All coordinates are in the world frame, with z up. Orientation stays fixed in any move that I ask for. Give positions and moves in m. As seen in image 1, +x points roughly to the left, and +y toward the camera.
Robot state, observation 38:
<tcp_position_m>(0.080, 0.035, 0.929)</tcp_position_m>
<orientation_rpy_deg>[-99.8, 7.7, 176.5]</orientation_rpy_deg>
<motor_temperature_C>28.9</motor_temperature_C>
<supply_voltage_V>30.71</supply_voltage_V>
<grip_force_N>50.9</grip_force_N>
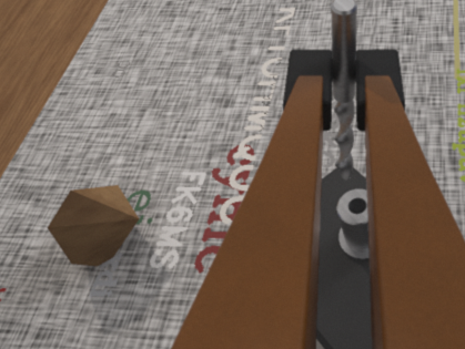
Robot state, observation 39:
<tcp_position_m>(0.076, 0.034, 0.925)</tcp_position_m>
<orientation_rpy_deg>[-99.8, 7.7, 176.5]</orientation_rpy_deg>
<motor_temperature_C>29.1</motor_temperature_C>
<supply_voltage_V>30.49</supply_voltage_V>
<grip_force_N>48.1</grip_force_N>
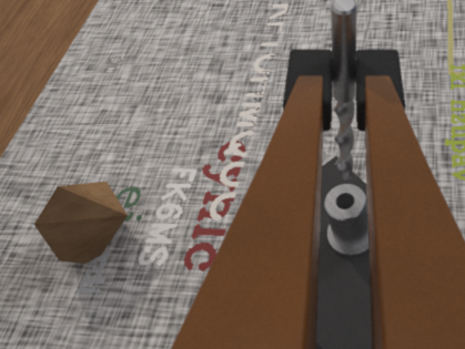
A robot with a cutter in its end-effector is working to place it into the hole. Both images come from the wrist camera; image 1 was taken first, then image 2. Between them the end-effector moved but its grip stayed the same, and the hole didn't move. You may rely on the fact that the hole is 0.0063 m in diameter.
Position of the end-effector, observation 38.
(0.080, 0.035, 0.929)
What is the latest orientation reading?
[-99.8, 7.7, 176.5]
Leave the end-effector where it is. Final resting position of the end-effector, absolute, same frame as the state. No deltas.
(0.076, 0.034, 0.925)
